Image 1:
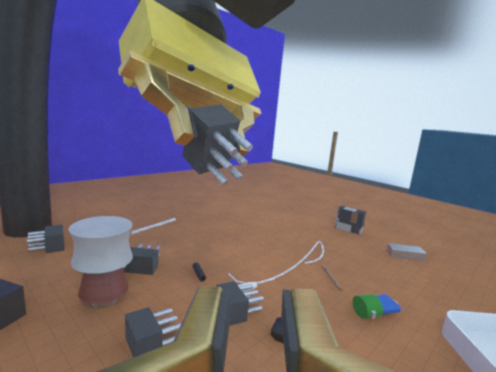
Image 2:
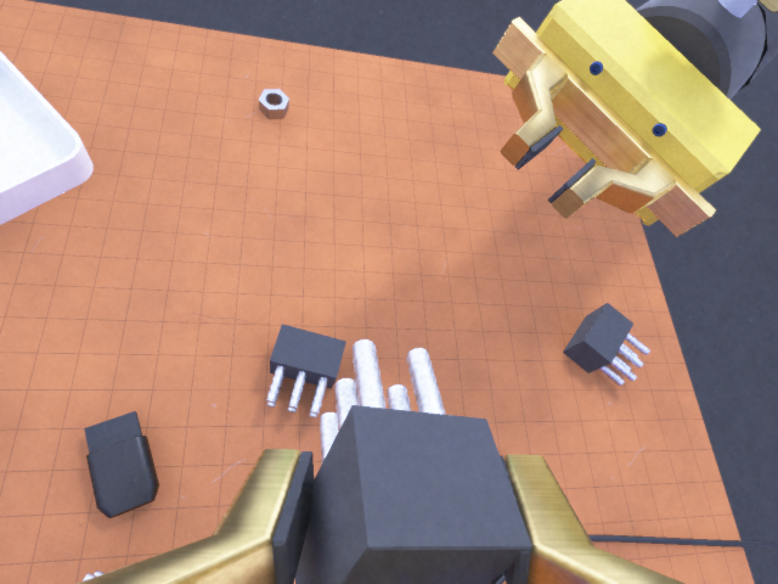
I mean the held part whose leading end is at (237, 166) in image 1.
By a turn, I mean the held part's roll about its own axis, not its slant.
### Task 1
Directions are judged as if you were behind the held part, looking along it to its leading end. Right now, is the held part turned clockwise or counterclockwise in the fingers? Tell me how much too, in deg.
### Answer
21.6 deg clockwise

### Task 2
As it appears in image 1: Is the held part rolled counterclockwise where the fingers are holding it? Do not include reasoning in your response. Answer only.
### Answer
yes

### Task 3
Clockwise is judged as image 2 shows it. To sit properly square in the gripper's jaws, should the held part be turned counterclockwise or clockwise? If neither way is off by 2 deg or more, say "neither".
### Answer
counterclockwise

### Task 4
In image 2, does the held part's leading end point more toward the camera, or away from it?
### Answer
away
